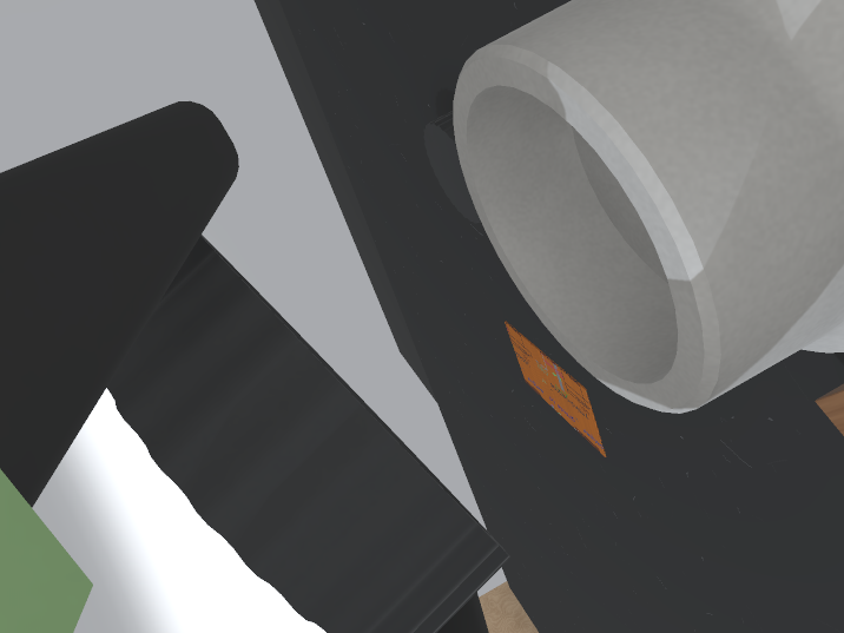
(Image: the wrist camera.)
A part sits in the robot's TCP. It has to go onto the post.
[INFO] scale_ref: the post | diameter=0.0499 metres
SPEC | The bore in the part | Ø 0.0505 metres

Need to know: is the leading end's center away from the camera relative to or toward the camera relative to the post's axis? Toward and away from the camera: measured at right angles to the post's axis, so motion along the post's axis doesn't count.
away
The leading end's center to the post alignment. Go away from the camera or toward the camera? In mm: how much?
toward, 4.4 mm
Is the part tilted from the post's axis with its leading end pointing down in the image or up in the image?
up
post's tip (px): [556, 238]
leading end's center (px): [343, 381]
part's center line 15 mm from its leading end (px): [257, 464]
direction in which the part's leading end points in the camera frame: [0.72, -0.69, 0.06]
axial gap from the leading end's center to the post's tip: 31.7 mm
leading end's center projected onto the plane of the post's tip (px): [556, 264]
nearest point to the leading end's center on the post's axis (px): [333, 360]
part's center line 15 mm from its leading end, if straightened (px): [238, 439]
